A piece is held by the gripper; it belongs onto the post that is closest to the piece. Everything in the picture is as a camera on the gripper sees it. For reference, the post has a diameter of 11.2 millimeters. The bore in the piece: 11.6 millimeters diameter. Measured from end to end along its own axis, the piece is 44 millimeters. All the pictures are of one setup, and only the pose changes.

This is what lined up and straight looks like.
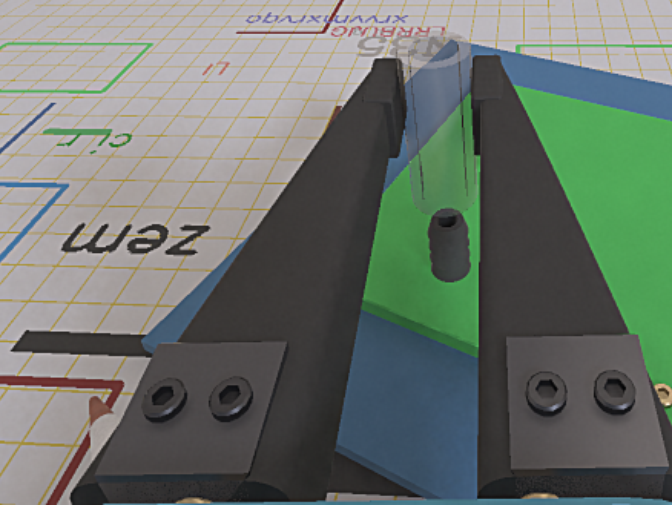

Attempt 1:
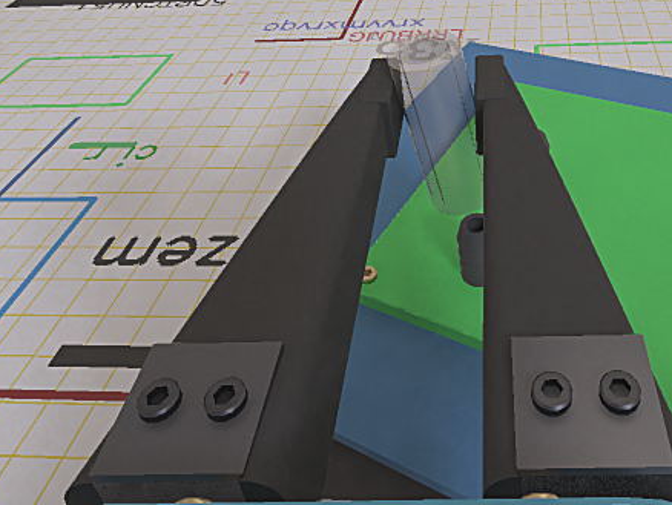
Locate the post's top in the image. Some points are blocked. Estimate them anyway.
[476, 224]

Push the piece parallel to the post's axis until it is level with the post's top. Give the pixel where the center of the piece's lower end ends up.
[466, 221]

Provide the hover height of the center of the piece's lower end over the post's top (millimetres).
10.6 mm

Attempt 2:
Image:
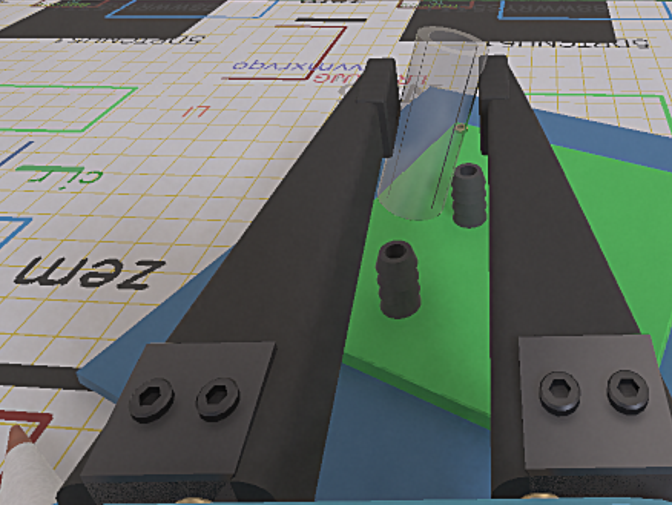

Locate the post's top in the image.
[395, 251]

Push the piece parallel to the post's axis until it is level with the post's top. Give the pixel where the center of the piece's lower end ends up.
[415, 252]

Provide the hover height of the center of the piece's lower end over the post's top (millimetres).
16.4 mm
